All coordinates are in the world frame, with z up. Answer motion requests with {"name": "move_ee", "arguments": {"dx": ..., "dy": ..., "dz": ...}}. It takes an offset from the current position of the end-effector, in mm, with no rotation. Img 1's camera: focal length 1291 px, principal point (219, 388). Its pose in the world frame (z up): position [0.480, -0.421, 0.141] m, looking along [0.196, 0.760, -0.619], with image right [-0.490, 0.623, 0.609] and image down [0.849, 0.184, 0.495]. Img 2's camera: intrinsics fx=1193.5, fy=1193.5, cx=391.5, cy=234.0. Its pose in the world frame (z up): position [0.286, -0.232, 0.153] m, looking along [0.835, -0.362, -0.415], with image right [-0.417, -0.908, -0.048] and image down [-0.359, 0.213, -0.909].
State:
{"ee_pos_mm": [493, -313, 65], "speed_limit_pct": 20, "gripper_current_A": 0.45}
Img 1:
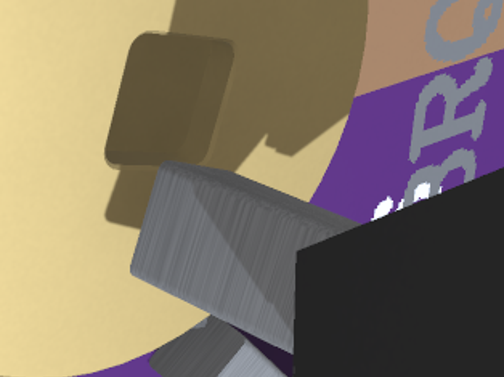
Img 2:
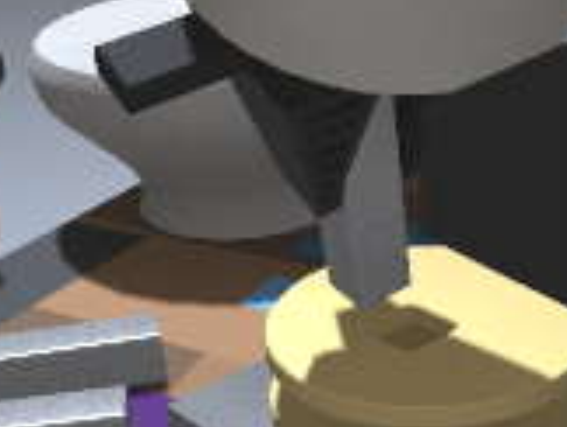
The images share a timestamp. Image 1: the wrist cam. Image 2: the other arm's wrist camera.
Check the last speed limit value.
20%

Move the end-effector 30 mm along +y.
{"name": "move_ee", "arguments": {"dx": 0, "dy": 30, "dz": 0}}

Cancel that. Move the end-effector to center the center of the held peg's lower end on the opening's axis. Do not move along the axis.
{"name": "move_ee", "arguments": {"dx": -11, "dy": -4, "dz": 0}}
